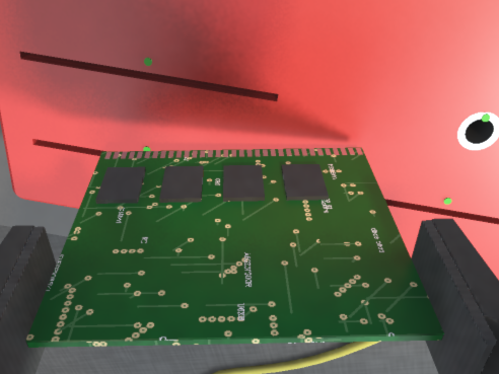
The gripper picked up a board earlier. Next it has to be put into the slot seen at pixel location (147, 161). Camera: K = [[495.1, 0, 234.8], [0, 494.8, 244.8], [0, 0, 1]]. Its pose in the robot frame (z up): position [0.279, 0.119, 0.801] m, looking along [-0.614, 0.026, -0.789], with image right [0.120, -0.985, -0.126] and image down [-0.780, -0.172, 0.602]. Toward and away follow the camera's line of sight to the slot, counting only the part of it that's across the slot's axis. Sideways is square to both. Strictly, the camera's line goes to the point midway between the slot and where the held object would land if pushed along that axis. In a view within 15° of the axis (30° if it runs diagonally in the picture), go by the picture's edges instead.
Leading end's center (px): [232, 151]
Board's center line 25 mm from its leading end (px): [233, 207]
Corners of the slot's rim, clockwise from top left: [35, 139], [260, 177], [259, 183], [36, 145]
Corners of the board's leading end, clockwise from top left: [107, 151], [356, 147], [356, 152], [108, 156]
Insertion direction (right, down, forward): [0.13, -0.60, 0.79]
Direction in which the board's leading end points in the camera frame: [-0.01, -0.63, 0.78]
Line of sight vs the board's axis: 28°
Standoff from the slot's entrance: 7.9 mm
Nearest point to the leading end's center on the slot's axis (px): [139, 174]
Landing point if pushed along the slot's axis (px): [235, 138]
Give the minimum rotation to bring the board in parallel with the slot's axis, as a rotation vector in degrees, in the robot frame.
[-8, 1, 0]
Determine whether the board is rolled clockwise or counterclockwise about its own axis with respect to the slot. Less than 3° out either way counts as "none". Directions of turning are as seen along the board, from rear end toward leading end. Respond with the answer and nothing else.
Counterclockwise
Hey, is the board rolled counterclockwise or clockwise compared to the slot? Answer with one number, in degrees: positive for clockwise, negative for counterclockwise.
-7
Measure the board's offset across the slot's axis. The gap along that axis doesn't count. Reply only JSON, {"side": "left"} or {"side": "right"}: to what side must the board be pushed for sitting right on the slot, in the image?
{"side": "left"}
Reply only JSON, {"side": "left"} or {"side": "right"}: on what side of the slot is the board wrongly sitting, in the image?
{"side": "right"}
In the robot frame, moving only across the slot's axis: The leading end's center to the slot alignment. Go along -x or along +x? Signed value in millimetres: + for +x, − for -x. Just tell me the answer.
-11.6
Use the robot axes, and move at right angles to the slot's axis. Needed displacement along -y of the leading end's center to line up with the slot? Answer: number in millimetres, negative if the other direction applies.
-24.5
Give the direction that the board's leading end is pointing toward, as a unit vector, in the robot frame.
[0.01, 0.14, -0.99]
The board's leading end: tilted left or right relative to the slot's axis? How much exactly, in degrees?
8° left
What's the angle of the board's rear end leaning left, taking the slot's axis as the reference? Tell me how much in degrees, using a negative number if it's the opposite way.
-8
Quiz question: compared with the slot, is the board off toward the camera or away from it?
Toward it
